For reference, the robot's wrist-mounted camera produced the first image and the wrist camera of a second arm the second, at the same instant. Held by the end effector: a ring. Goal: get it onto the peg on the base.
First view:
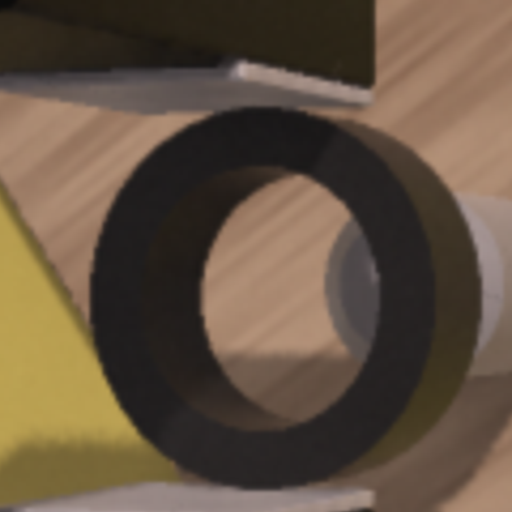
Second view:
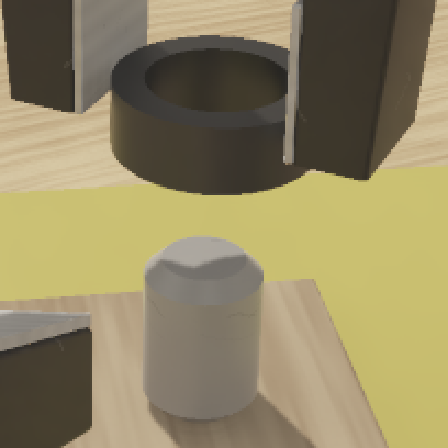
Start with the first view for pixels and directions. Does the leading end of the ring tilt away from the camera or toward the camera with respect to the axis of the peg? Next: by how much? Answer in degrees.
0°
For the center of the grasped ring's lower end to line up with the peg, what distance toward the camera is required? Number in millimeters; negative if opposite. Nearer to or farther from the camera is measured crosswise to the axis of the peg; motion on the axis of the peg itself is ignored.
0
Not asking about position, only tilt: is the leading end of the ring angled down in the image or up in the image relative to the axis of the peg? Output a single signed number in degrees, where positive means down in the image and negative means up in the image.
0
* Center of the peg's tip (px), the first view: (402, 284)
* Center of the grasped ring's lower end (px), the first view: (313, 298)
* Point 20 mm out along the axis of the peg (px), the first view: (276, 283)
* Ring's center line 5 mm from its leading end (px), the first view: (279, 298)
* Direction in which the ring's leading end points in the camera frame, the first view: [0.33, -0.01, 0.94]
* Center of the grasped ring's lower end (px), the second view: (215, 145)
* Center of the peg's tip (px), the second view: (204, 257)
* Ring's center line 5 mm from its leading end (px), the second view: (217, 104)
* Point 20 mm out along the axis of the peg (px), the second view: (209, 98)
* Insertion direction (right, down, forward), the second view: [-0.03, 0.89, 0.45]
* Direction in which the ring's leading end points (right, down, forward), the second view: [-0.03, 0.89, 0.45]
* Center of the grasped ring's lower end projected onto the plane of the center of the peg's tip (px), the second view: (211, 259)
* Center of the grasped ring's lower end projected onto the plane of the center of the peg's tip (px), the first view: (402, 297)
